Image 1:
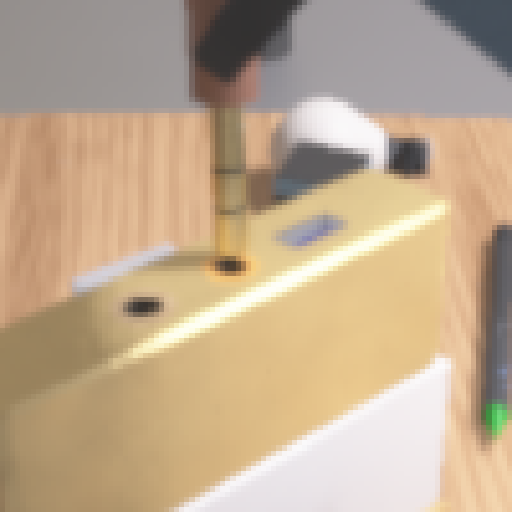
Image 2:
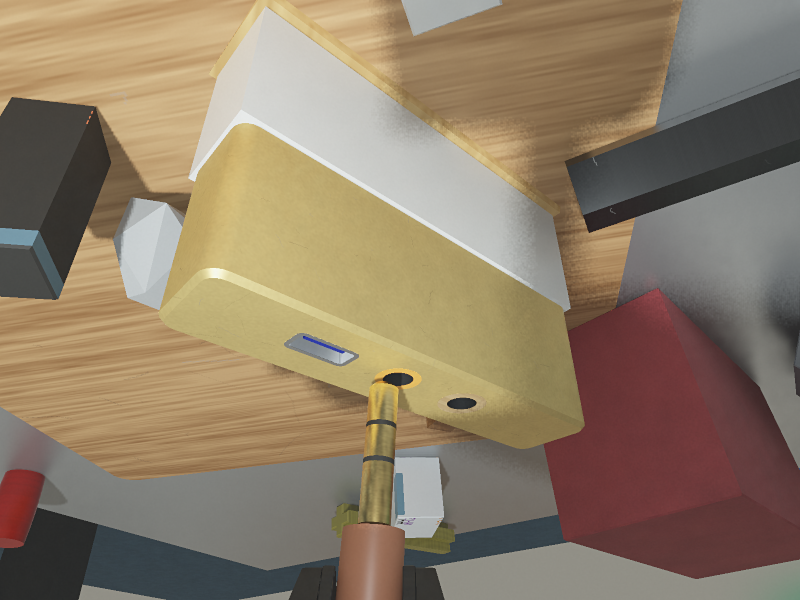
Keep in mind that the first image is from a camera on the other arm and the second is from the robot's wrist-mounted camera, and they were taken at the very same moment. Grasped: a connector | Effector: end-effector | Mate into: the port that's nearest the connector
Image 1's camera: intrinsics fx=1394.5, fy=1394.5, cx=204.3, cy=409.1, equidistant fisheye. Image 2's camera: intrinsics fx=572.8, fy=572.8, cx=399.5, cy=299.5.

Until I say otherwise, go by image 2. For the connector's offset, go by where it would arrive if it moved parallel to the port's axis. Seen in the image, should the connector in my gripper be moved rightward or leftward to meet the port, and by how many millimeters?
Rightward, 3.0 mm

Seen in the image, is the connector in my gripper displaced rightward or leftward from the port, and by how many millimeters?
Leftward, 3.0 mm

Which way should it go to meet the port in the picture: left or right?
Right

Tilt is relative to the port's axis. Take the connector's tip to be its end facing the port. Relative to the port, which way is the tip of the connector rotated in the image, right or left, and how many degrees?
Right, 3 degrees
